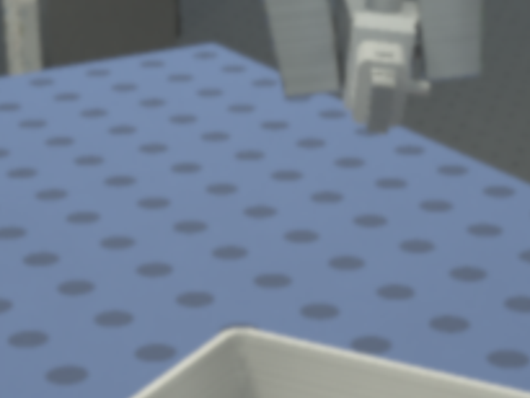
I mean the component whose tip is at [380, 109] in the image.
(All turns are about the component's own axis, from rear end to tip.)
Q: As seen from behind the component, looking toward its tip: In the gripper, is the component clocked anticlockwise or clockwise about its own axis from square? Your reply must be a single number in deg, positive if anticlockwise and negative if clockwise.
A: 14
